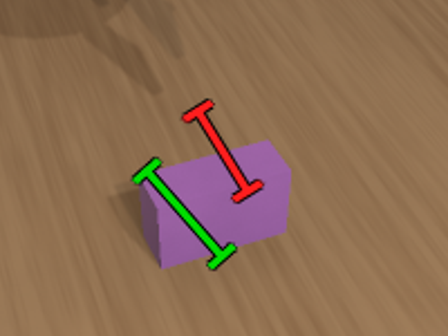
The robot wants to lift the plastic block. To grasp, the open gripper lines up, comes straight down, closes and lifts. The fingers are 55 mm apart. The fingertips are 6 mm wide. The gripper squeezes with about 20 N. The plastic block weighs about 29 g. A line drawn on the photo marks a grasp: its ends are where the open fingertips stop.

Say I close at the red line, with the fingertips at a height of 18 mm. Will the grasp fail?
Yes
